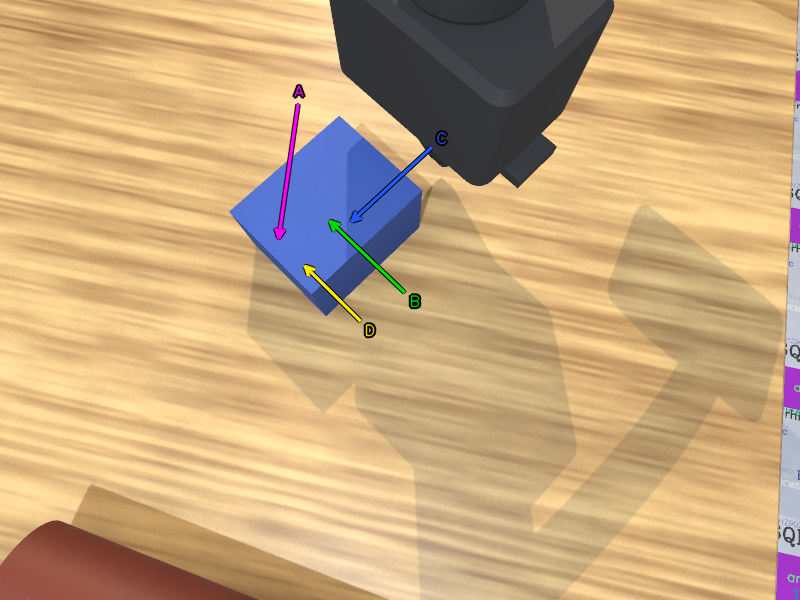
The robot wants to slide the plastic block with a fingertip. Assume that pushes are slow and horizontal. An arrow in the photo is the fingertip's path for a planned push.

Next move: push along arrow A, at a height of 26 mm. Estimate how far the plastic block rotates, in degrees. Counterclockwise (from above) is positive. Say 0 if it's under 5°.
22
